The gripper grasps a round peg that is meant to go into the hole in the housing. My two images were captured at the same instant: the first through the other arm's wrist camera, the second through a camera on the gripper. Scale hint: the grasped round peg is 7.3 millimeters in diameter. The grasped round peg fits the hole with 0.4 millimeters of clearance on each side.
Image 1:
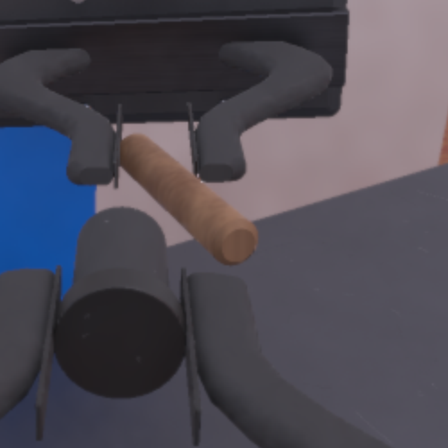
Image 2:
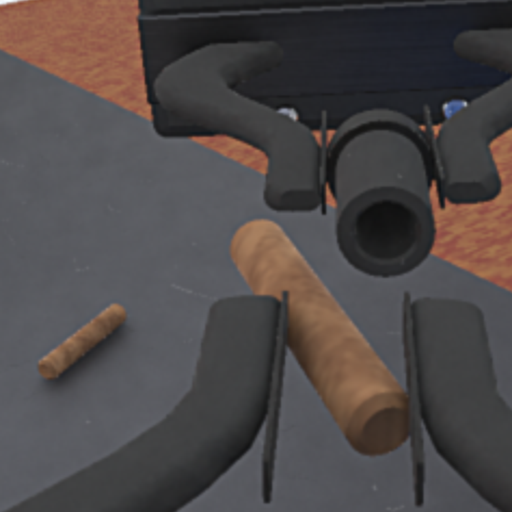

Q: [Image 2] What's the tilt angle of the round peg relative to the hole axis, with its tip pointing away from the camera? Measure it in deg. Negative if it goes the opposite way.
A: -0.5

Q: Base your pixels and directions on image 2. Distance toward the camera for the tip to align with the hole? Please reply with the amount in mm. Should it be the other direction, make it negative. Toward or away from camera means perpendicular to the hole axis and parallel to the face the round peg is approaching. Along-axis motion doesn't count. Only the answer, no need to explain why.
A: 1

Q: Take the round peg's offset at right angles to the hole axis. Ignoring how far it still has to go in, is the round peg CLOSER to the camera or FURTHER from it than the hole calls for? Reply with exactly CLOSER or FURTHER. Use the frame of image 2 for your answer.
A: FURTHER

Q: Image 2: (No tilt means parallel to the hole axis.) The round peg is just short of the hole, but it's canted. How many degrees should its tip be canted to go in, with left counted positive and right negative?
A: -20.3°

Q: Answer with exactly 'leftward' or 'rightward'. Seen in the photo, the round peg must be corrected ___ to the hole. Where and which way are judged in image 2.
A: rightward

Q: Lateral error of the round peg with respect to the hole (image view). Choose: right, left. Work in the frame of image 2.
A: Left
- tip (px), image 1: (238, 245)
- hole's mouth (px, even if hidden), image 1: (121, 247)
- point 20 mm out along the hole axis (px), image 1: (122, 190)
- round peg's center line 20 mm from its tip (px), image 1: (183, 195)
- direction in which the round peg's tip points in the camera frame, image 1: [0.30, 0.37, -0.88]
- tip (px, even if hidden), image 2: (255, 242)
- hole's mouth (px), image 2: (386, 232)
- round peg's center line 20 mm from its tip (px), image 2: (307, 317)
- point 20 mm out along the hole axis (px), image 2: (393, 308)
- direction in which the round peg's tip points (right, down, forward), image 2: [-0.33, -0.42, 0.84]
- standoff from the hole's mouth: 1 mm
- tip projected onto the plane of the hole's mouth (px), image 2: (256, 238)
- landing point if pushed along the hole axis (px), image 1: (239, 249)
